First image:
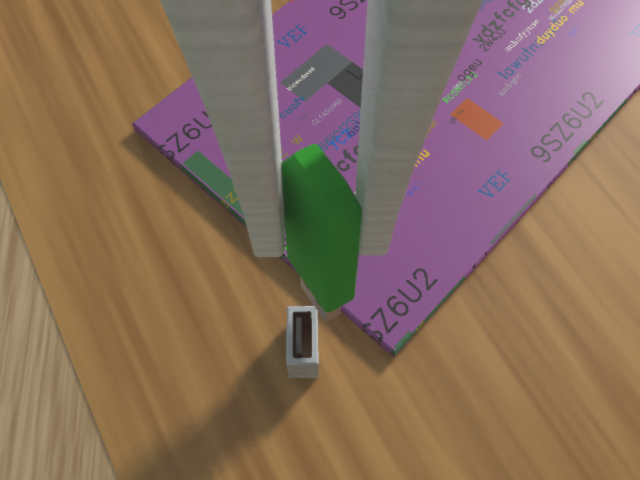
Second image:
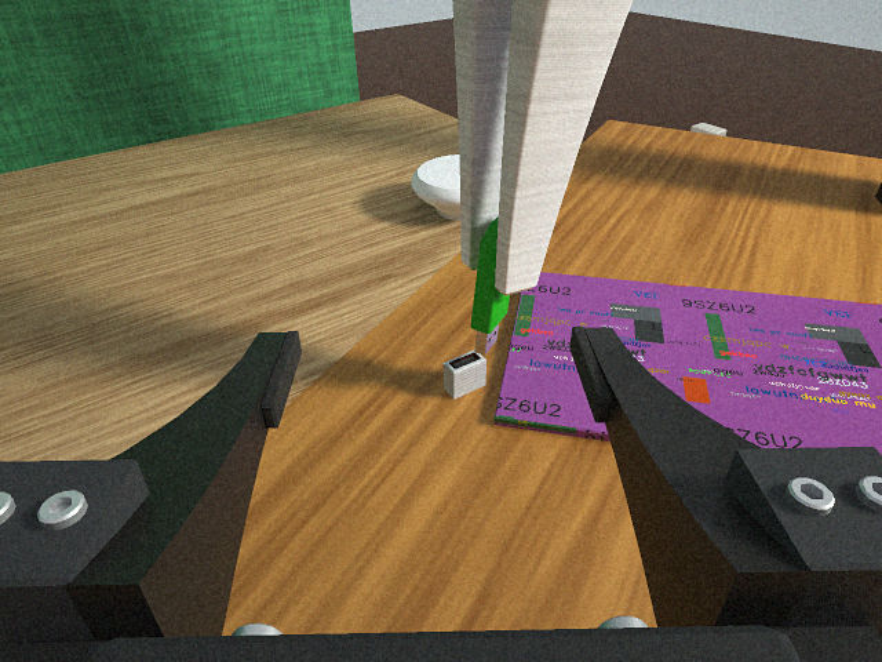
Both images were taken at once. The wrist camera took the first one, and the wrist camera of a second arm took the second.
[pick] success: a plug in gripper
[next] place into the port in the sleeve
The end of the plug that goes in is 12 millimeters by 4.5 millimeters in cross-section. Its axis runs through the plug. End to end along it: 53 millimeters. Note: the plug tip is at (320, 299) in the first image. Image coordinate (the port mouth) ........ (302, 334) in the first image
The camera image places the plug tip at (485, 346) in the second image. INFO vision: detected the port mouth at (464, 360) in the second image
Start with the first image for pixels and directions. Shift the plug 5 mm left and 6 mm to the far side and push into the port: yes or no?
No. That move goes the wrong way. Swing the plug's rear end 6° to the near side, pivoting on its tip. Roll it 31° clockwise, as seen from its rear end. Move the plug 5 mm left and 6 mm to the near side. Then guide it straight in.

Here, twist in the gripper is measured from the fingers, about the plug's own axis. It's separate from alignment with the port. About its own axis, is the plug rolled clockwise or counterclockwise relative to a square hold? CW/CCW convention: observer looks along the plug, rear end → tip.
Counterclockwise
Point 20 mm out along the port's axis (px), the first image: (299, 307)
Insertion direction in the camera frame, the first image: [0.00, 0.43, 0.90]
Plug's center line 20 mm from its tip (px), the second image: (491, 302)
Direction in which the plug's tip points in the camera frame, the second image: [-0.07, 0.83, 0.56]
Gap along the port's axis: 7 mm
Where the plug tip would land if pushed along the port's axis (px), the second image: (485, 361)
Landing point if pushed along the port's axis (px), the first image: (320, 310)

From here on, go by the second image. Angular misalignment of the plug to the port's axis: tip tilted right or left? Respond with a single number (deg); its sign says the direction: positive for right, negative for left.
-5

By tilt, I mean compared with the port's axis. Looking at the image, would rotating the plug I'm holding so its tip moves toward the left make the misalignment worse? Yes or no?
Yes
